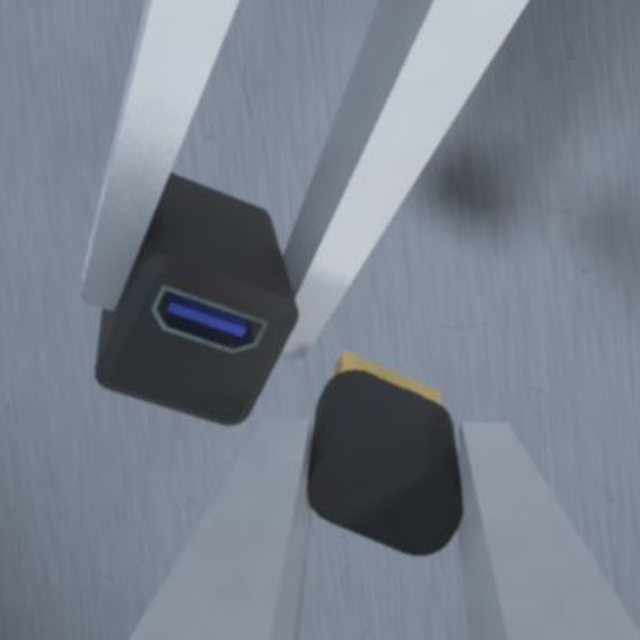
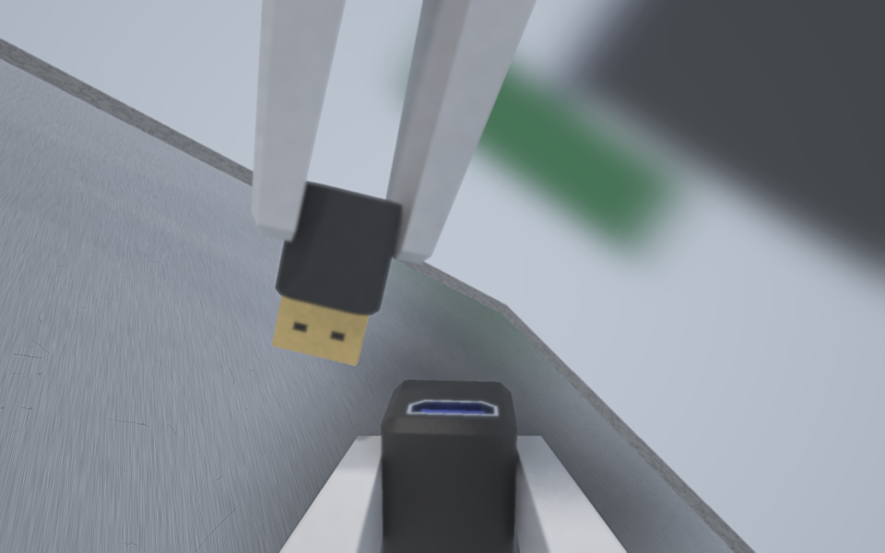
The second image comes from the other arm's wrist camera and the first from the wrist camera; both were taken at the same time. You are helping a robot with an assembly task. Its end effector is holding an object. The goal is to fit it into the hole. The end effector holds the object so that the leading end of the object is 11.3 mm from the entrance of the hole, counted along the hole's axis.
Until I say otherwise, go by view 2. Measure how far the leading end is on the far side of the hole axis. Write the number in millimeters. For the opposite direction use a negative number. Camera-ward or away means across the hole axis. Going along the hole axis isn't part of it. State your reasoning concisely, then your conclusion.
View 2: leading end at x=317, y=352, hole at x=452, y=407
View 1: leading end at x=384, y=383, hole at x=207, y=322
Let g be the gap along the axis, d the offset away from view 2's camera, and s the offset to the right in view 2
s ≈ -22.9 mm
In view 2 it looks 8.7 mm out along the axis: 0.92 g + 0.39 d + 0.05 s = 8.7
In view 1 it looks 10.8 mm out along the axis: 0.47 g + 0.83 d - 0.3 s = 10.8
Solving: g = 11.4 mm, d = -1.7 mm
Final answer: -1.7
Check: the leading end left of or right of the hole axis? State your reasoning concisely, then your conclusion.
Leading end at x=317, y=352, hole at x=452, y=407
Gap along the axis ≈ 11.3 mm
Pushed straight in, it lands at x=319, y=416
Its miss has a component of 133.5 px left
Scale that way ≈ 5.82 px/mm
Offset = 133.5 / 5.82 = 22.9 mm
Final answer: Left
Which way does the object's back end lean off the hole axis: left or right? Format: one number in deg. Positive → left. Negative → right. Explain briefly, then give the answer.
Leading end at x=317, y=352
20 mm back along its center line: x=342, y=235
If it were straight, that would be at x=312, y=232
The difference has a component of 29.4 px right
At about 6.35 px/mm, that's 29.4 / 6.35 = 4.6 mm
Its back end leans asin(4.6 / 20) = 13° that way, so its leading end points left
Final answer: -13
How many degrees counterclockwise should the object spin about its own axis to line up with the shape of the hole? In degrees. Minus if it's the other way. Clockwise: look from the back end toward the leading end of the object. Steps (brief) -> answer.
Across its leading end, its midline runs from x=275, y=342 to x=358, y=362
Matched to the hole, that would run from x=276, y=342 to x=357, y=362
So it's rolled about 2° counterclockwise
Final answer: -2
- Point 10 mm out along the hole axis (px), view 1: x=211, y=359
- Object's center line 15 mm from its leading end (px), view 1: x=384, y=442
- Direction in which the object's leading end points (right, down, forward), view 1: [0.02, -0.24, 0.97]
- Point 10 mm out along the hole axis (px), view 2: x=453, y=353
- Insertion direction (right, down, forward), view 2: [0.00, 0.99, 0.17]
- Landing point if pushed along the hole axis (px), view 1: x=367, y=341
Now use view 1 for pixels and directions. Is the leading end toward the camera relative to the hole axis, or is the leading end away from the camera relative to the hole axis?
Away
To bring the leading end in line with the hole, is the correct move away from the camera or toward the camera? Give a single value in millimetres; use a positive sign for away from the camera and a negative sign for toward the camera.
-9.8
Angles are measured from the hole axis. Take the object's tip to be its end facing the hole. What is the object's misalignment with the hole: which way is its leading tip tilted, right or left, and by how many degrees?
Right, 11 degrees
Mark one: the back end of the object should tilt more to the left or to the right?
right
